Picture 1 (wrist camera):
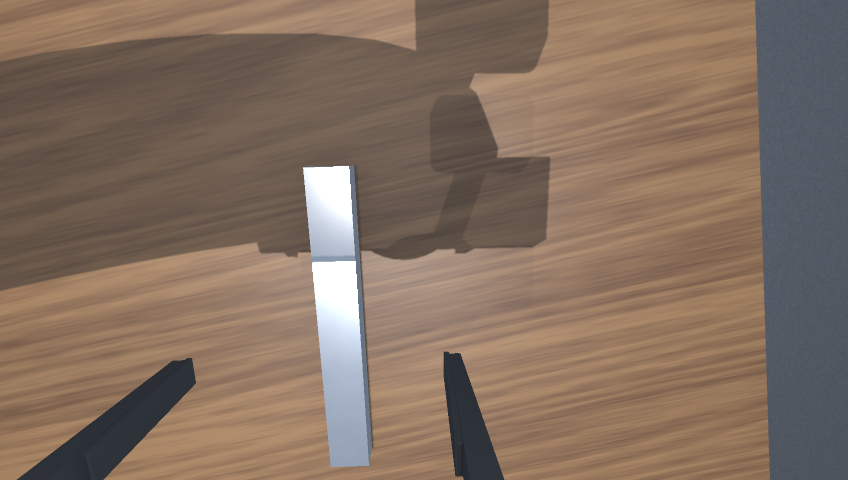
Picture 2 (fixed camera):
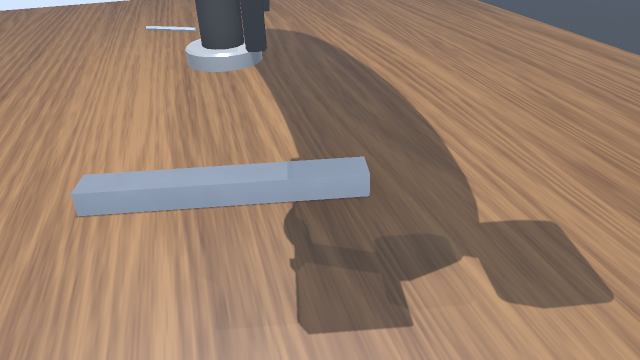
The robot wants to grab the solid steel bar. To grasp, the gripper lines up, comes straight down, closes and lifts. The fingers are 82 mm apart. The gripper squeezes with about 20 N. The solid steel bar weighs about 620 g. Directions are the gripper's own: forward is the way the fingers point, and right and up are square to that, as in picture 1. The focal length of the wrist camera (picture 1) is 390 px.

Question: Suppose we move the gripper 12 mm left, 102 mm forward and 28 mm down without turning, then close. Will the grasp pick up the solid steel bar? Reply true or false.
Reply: true

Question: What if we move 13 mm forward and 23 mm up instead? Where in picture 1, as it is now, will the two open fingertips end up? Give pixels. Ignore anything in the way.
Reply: (205, 291) and (440, 285)

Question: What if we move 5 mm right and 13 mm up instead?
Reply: (203, 333) and (457, 327)

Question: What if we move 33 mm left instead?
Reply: (92, 372) and (342, 366)

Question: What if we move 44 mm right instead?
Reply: (327, 366) and (573, 360)

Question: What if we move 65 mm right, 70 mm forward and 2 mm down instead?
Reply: (401, 296) and (562, 292)

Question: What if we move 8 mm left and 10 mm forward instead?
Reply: (187, 355) and (419, 349)

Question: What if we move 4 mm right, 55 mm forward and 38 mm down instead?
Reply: (277, 379) and (444, 374)
